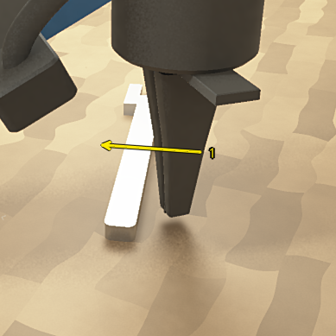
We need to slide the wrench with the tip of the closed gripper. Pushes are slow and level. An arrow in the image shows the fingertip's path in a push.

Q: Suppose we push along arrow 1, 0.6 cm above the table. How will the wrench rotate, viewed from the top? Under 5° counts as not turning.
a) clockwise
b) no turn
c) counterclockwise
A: a
